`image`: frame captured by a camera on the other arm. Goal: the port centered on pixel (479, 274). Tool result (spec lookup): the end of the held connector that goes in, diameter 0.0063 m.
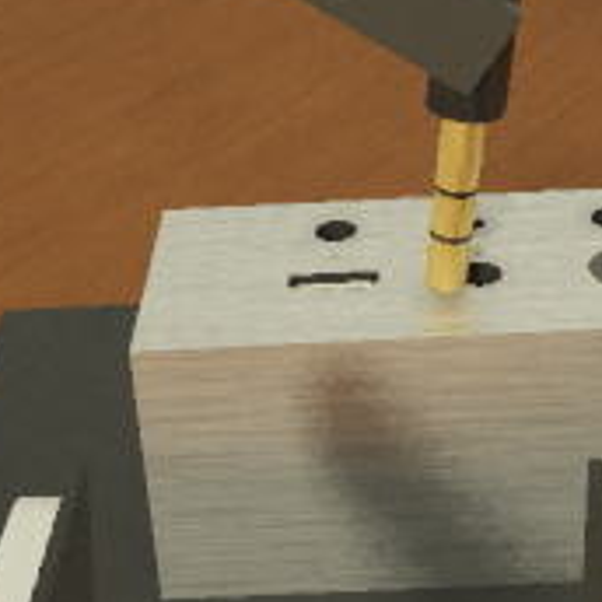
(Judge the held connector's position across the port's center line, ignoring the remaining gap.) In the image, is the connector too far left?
Yes
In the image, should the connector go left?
No
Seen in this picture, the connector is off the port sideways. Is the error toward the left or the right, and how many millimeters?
Toward the left, 5 mm
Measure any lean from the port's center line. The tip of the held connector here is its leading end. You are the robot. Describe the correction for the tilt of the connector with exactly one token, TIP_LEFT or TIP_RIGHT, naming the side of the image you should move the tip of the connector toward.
TIP_RIGHT
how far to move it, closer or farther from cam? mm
farther, 4 mm
